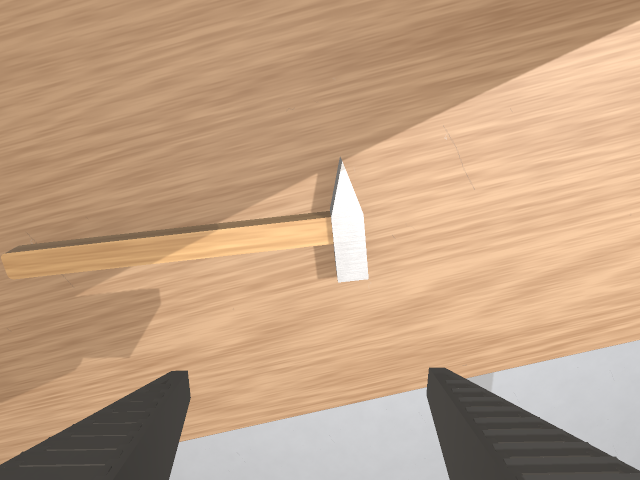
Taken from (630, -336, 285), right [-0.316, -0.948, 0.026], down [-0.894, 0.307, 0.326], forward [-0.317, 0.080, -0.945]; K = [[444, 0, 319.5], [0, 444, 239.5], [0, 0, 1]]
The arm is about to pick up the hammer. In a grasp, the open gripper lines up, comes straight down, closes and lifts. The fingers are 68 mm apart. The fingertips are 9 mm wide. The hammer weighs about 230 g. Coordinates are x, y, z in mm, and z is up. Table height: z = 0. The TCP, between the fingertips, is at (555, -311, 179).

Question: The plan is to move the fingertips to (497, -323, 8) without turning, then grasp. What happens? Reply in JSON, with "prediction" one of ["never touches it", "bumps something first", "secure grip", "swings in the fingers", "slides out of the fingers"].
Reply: {"prediction": "never touches it"}
